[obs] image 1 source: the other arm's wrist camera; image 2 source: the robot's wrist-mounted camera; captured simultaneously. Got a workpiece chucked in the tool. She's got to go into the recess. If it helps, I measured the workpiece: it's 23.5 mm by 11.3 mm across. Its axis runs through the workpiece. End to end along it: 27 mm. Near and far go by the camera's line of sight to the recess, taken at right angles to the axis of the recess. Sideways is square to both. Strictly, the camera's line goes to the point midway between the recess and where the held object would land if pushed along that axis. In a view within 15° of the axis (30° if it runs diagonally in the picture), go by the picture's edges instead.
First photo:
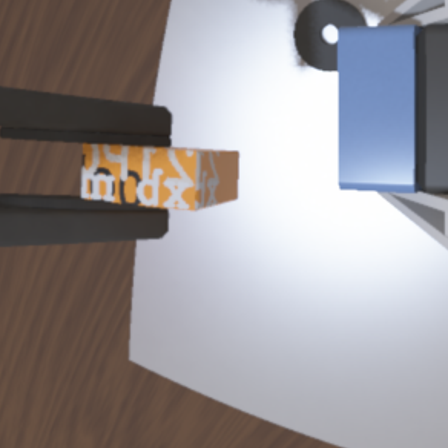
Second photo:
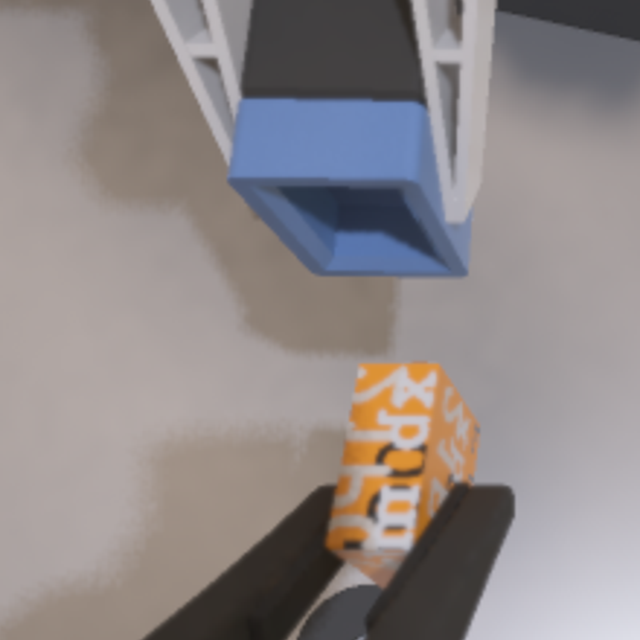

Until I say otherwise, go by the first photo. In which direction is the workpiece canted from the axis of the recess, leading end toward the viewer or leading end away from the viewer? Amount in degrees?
9° away

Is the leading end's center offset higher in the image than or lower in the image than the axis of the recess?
lower

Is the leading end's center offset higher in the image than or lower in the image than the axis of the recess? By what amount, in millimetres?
15 mm lower

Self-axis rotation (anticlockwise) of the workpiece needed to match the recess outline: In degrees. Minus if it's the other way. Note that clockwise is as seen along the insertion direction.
-4

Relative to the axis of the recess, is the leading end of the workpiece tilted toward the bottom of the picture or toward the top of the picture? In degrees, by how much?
1° down

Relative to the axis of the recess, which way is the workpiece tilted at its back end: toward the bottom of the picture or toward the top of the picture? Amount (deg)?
1° up

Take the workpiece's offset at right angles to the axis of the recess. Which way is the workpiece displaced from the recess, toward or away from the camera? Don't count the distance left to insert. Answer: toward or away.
toward

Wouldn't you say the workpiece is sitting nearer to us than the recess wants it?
Yes
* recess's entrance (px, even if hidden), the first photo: [369, 108]
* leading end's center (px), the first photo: [220, 178]
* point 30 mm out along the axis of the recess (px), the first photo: [236, 108]
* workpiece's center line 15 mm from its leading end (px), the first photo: [157, 173]
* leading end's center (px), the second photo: [424, 394]
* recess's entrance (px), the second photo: [360, 232]
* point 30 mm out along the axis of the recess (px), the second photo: [342, 408]
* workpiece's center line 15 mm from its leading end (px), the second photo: [409, 488]
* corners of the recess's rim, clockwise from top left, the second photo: [268, 191], [391, 193], [437, 267], [333, 266]
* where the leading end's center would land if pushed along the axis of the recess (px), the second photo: [438, 214]
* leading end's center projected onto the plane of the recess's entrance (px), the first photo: [358, 185]

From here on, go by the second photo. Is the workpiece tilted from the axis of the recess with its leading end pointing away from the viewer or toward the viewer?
away

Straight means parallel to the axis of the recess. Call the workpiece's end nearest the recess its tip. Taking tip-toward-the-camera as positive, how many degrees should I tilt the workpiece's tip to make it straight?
8 degrees

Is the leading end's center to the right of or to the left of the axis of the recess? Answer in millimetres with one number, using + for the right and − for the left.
12

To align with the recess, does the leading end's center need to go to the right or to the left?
left
